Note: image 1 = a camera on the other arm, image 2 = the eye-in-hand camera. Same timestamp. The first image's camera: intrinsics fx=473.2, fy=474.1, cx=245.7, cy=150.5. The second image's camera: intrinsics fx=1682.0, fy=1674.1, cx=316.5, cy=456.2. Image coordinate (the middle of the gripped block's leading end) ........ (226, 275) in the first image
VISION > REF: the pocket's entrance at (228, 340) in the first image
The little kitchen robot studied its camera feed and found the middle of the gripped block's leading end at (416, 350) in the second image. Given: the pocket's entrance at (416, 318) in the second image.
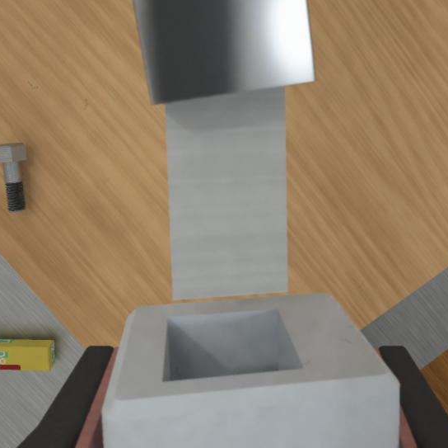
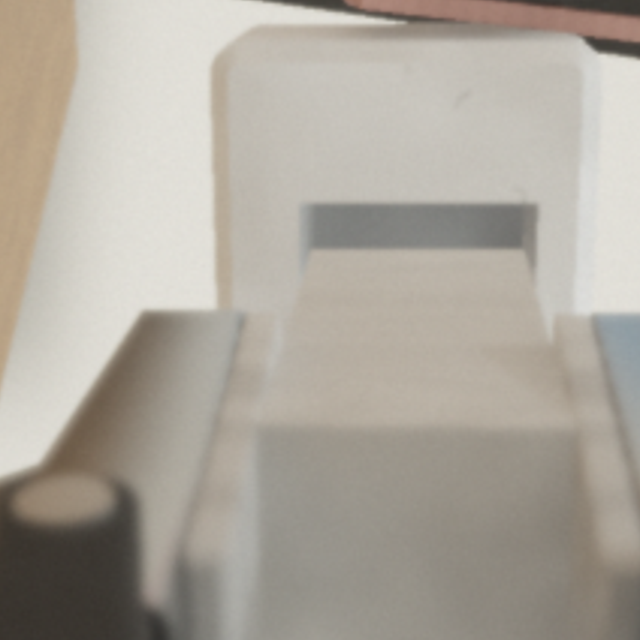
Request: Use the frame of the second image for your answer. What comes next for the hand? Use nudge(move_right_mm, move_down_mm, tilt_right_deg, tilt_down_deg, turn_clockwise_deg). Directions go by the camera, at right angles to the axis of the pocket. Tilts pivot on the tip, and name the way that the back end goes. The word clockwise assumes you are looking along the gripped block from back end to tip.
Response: nudge(0.0, 0.0, 0, 0, 0)
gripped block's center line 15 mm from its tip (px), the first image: (223, 186)
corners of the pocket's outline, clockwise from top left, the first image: (167, 317), (277, 308), (304, 368), (162, 382)
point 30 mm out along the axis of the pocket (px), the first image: (223, 163)
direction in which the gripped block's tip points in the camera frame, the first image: [0.02, 0.99, 0.10]
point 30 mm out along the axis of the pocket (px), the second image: (415, 416)
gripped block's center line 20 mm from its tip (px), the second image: (415, 421)
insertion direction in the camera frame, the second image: [0.06, -0.31, 0.95]
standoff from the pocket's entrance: 11.3 mm
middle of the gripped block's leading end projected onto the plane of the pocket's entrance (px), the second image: (416, 318)
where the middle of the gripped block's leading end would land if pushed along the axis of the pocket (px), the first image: (228, 340)
